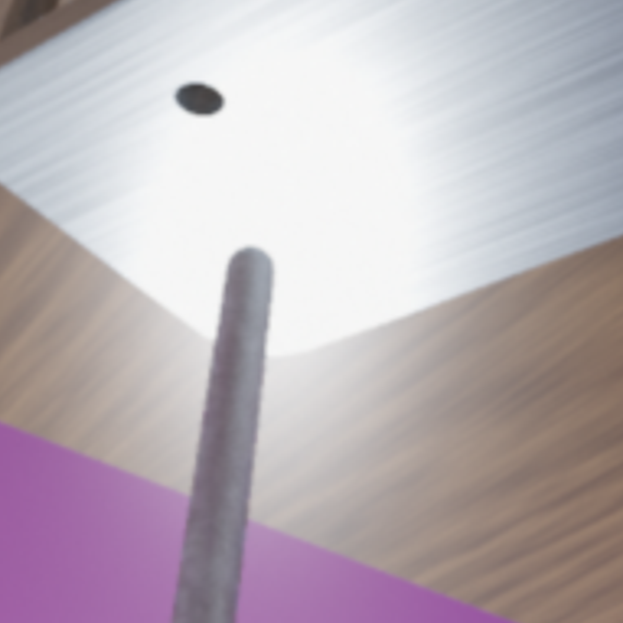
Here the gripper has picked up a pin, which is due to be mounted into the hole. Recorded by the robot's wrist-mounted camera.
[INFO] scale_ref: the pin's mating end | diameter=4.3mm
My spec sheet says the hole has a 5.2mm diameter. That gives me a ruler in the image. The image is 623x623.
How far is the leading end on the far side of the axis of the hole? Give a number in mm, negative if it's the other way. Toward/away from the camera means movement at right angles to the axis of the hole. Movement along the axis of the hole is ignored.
-4.0
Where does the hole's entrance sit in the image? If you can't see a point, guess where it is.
(199, 99)
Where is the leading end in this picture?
(253, 250)
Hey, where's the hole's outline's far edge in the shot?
(197, 117)
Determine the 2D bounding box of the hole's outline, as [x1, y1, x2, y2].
[173, 81, 226, 117]
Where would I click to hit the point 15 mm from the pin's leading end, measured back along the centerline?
(231, 416)
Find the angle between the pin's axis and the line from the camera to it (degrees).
55°
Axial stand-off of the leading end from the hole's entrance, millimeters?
18.8 mm
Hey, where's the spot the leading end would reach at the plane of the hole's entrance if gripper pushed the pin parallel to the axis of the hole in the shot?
(277, 84)
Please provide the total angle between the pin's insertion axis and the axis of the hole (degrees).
1°
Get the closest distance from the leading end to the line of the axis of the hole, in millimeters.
8.1 mm
